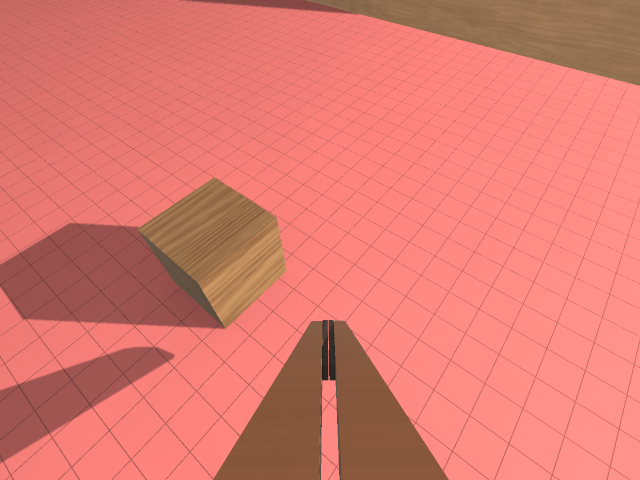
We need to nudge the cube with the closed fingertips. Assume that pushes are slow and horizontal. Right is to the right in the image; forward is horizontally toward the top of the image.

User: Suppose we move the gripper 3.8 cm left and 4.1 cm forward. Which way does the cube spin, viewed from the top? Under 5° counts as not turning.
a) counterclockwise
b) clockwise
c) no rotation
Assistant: a

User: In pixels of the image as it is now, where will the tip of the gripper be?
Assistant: (239, 236)

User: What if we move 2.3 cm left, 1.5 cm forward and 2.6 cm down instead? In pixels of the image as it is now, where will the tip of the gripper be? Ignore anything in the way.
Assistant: (274, 320)
